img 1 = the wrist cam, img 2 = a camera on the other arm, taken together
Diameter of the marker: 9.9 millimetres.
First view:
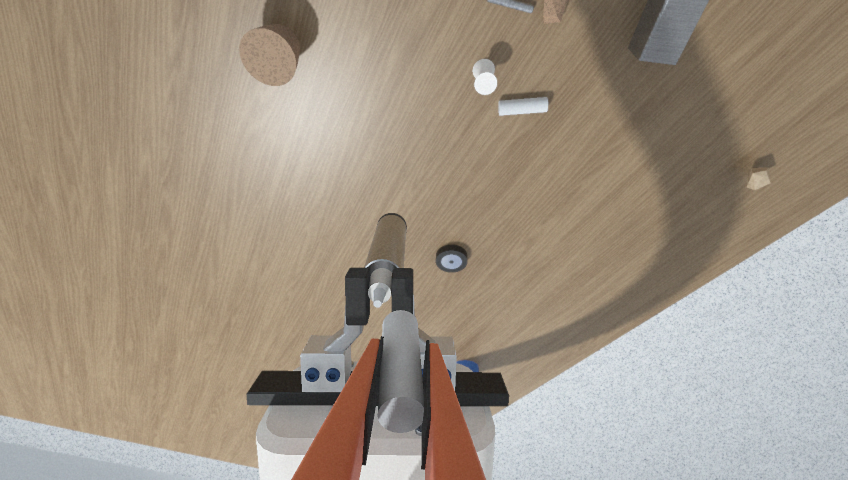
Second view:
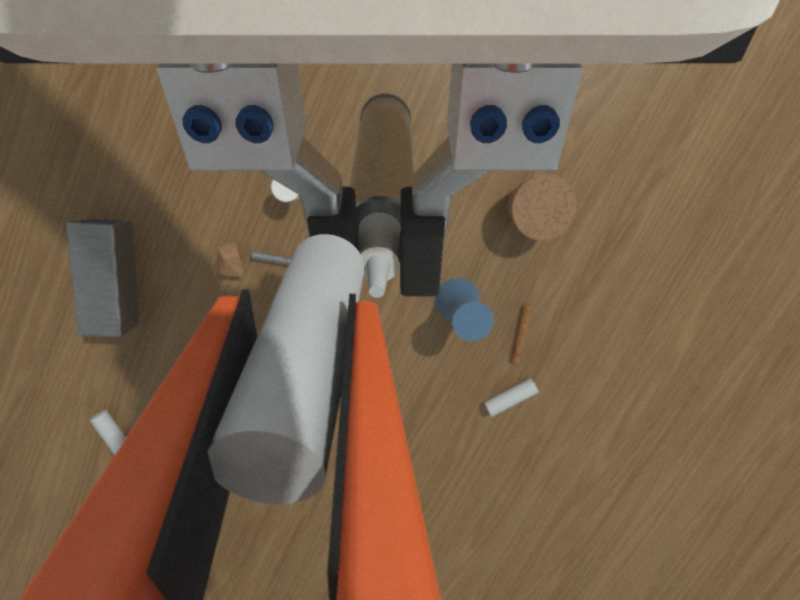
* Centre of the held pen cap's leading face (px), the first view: (400, 324)
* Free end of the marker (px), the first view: (377, 303)
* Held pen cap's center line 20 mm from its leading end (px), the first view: (400, 360)
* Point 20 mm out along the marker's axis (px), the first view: (371, 333)
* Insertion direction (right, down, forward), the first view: [-0.02, -0.32, 0.95]
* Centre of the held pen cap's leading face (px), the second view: (328, 265)
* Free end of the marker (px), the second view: (376, 291)
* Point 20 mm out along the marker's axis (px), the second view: (372, 369)
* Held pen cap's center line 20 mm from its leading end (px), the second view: (306, 336)
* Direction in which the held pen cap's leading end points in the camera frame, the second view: [0.04, -0.57, 0.82]
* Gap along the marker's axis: 0.002 m
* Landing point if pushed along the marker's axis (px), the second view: (329, 259)
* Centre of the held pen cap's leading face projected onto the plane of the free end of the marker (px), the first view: (400, 322)

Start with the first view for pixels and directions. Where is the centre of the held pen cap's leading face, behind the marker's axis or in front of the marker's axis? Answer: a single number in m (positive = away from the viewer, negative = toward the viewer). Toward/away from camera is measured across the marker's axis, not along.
0.006

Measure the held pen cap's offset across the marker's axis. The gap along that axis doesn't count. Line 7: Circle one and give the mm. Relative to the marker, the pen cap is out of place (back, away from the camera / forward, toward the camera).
Back, away from the camera, 6 mm

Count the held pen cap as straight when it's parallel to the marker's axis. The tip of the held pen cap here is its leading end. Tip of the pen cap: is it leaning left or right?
Left.

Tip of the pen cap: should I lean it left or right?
Right.

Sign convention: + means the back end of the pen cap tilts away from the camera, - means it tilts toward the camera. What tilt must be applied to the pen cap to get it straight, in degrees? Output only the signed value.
-4

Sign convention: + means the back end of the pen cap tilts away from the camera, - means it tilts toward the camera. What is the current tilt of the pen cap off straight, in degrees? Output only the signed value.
+4

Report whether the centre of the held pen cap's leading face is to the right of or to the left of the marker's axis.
Right

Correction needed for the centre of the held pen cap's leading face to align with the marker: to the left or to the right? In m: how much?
0.009 m left

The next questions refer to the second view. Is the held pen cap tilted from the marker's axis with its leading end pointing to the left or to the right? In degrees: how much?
3° right

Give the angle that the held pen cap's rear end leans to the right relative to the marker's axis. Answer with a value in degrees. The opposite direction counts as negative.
-3
